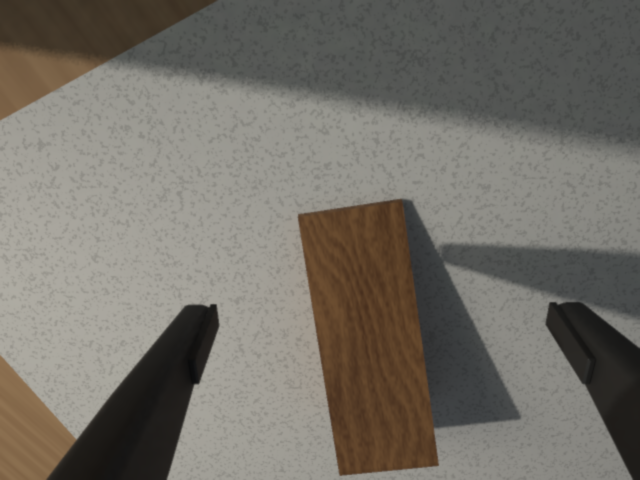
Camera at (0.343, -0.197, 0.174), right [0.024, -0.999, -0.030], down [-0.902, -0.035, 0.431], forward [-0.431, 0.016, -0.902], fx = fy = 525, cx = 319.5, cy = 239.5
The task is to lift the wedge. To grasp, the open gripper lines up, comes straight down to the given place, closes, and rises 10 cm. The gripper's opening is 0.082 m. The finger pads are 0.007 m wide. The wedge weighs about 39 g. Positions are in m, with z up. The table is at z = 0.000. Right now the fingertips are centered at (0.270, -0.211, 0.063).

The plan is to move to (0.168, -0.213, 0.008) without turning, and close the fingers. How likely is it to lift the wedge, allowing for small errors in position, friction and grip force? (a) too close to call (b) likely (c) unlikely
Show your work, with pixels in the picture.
Open fingertips: (263, 442) and (456, 443)
Their height above the table: 0.008 m
Way in: clear.
Between the pads: nothing. They close 0.007 m to the side of it.
Answer: c
